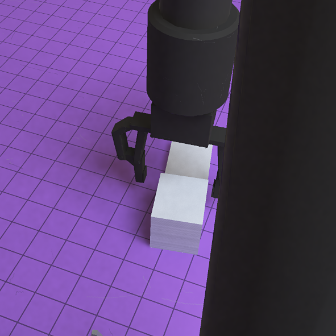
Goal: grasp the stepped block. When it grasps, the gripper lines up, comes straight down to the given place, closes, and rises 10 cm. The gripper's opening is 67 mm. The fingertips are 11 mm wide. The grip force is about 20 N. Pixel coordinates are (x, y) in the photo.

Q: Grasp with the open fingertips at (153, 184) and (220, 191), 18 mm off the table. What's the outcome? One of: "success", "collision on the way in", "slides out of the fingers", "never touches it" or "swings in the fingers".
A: never touches it
